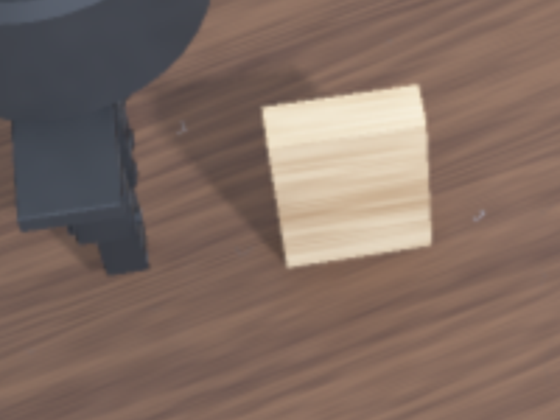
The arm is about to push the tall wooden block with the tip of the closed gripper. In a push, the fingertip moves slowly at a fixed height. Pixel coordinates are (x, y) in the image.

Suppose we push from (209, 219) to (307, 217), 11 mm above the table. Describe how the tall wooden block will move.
It slides along with almost no turn.
